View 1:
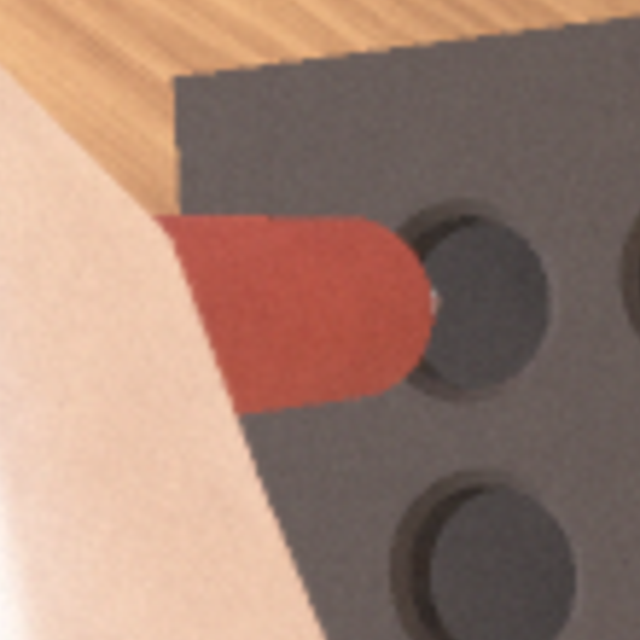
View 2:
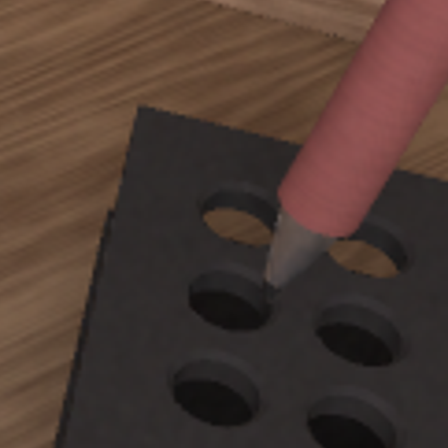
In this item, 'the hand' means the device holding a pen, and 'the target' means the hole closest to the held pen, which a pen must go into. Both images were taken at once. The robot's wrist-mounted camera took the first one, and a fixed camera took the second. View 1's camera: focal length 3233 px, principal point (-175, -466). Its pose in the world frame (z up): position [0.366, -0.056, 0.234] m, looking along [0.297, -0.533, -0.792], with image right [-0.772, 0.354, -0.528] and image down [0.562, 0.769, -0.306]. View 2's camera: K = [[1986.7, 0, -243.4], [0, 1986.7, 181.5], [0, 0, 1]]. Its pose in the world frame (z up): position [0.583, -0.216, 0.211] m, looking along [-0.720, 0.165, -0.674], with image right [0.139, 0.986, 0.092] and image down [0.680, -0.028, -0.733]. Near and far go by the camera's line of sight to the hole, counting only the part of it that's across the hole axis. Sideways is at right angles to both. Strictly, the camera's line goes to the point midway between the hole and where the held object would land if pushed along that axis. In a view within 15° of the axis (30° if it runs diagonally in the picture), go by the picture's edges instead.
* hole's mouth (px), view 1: (463, 300)
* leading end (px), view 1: (433, 300)
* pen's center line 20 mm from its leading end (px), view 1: (327, 308)
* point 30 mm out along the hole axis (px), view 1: (274, 240)
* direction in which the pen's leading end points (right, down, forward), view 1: [0.47, 0.18, 0.87]
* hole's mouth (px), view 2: (218, 387)
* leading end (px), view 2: (262, 301)
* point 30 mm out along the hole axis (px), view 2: (281, 218)
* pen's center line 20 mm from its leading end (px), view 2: (331, 184)
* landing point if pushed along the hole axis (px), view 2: (235, 374)
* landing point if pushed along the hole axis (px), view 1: (511, 324)
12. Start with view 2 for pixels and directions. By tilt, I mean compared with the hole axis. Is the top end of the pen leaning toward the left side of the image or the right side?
Right side
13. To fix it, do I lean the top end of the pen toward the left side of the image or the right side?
Left side
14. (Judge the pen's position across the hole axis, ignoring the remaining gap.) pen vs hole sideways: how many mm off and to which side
1.3 mm, right
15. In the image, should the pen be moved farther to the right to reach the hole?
No
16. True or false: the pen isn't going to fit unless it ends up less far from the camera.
True
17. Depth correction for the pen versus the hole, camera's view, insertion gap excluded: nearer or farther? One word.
nearer
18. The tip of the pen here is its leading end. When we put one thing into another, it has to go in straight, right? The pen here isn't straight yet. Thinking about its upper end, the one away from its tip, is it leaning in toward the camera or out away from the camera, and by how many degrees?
Out away from the camera, 5 degrees.
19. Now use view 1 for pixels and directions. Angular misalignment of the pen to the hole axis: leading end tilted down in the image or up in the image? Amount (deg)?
6° up
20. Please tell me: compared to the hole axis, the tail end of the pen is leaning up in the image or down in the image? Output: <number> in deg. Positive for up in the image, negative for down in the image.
-6
